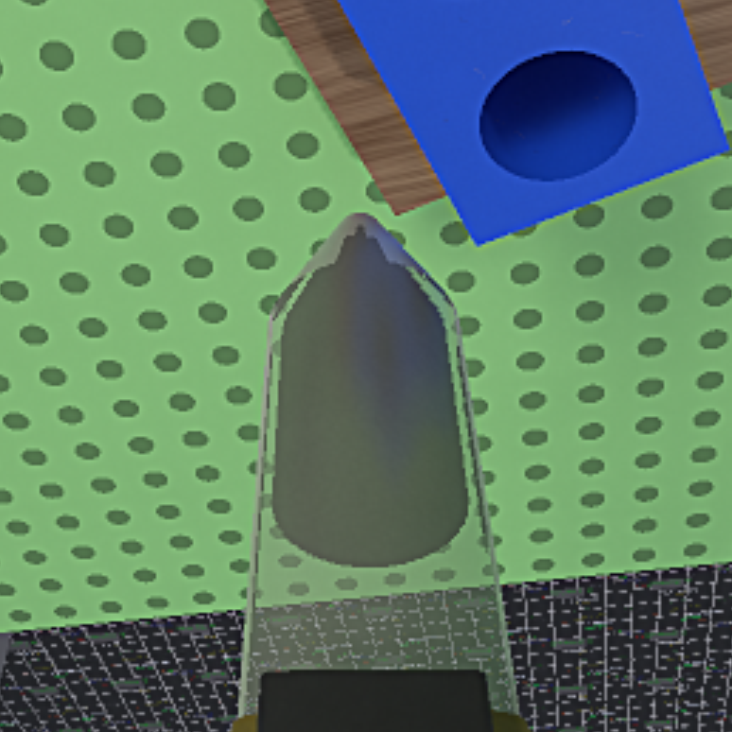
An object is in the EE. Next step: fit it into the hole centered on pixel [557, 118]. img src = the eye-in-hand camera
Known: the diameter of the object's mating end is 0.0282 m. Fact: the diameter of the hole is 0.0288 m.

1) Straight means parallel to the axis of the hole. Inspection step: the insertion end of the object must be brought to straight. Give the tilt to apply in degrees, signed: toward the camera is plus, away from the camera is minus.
3°
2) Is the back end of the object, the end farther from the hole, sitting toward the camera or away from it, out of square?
Toward the camera
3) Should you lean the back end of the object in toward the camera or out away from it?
away
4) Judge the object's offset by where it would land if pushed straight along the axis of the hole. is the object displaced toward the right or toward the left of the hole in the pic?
toward the left
